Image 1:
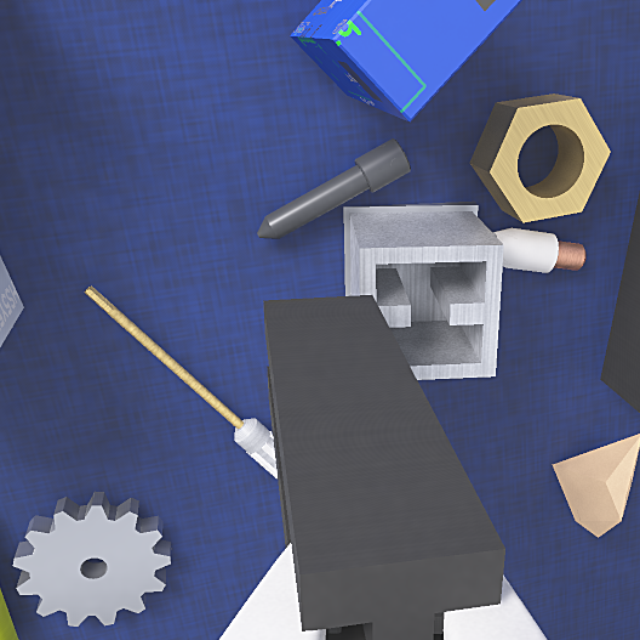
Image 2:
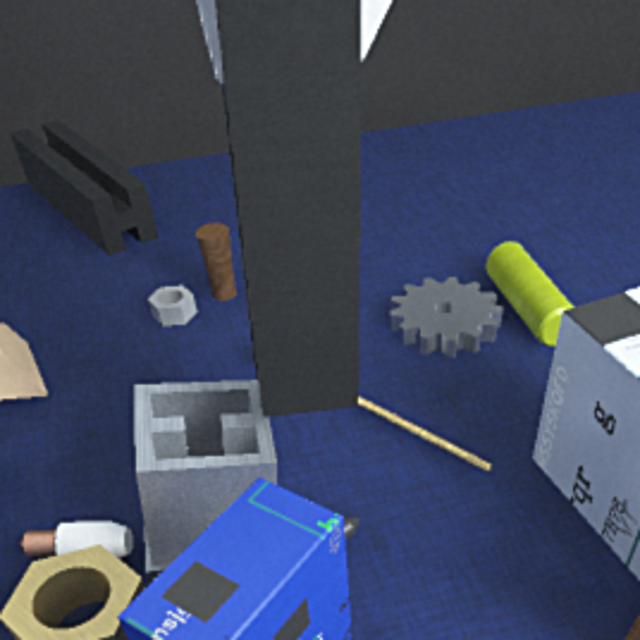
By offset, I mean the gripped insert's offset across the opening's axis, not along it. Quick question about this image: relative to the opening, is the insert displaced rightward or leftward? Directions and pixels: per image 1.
It's displaced leftward.
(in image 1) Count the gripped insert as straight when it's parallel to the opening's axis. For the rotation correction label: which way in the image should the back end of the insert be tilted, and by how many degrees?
Left, 5°
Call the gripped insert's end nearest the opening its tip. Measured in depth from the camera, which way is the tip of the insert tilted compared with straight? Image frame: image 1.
Toward the camera
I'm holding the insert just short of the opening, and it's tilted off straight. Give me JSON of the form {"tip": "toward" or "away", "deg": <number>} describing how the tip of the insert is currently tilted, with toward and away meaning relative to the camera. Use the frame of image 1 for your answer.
{"tip": "toward", "deg": 2}
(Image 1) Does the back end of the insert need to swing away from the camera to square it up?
No
